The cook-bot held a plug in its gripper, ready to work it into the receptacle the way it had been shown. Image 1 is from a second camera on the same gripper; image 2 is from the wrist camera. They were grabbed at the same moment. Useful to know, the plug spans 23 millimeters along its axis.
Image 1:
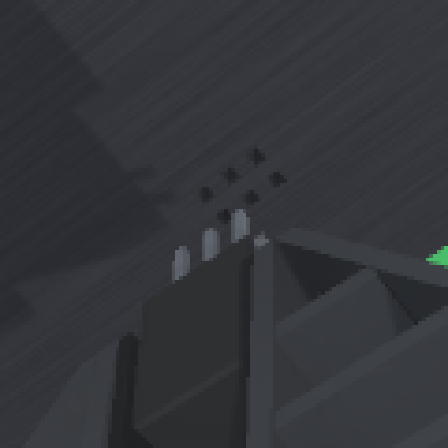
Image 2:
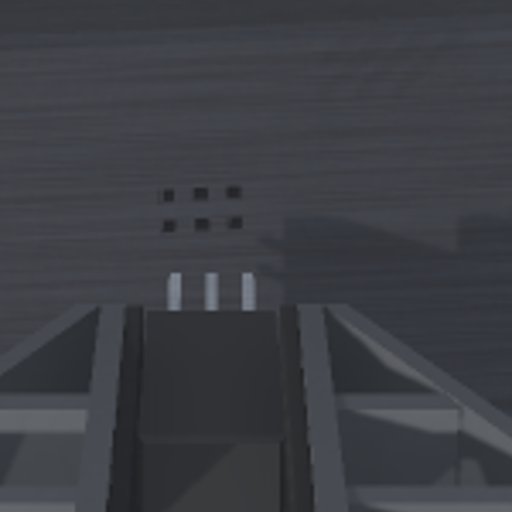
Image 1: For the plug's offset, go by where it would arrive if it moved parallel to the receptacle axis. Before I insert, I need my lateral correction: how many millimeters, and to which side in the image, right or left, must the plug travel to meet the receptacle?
1.3 mm, right

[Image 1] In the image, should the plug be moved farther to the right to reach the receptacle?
Yes
